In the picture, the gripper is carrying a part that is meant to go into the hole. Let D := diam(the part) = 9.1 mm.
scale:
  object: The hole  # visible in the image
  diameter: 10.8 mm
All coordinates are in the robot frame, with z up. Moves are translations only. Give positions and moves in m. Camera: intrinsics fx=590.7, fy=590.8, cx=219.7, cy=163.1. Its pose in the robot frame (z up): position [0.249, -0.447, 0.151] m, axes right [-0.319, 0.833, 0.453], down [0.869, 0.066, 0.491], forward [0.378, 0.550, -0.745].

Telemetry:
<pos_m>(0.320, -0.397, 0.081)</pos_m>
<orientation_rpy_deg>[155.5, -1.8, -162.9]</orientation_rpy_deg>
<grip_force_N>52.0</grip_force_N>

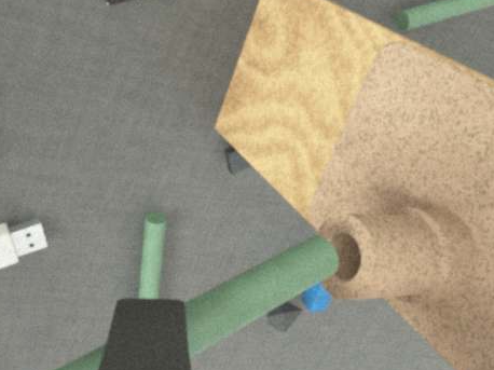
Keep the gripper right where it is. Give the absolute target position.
(0.320, -0.397, 0.081)

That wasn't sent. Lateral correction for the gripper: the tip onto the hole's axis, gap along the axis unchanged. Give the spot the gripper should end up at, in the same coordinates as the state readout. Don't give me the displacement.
(0.323, -0.397, 0.078)
